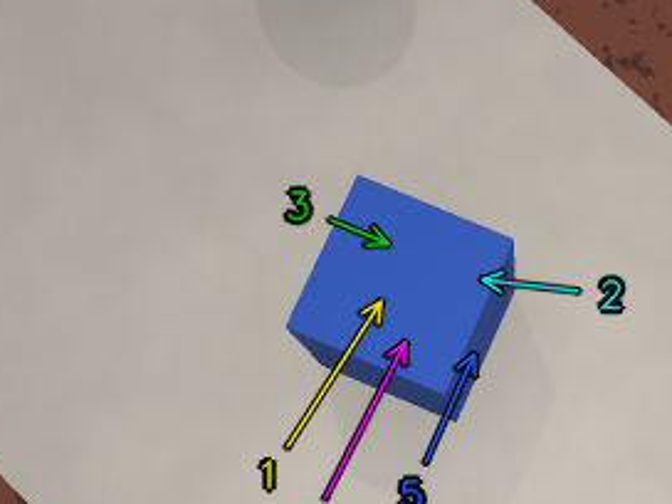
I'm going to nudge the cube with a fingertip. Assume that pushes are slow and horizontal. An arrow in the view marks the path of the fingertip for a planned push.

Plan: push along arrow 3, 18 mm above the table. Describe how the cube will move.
It slides, and turns clockwise by about 25° (seen from above).

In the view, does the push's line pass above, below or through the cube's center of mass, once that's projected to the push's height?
Above it

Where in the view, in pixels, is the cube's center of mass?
(410, 307)

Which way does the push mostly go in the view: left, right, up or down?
right
